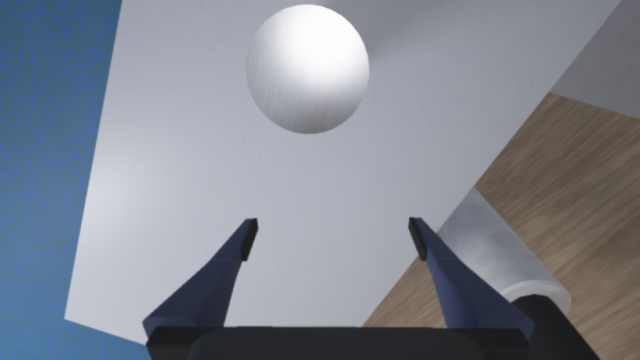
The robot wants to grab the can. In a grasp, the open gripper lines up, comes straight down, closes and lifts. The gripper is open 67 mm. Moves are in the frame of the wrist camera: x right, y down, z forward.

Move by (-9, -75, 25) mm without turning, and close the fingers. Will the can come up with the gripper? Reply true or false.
true
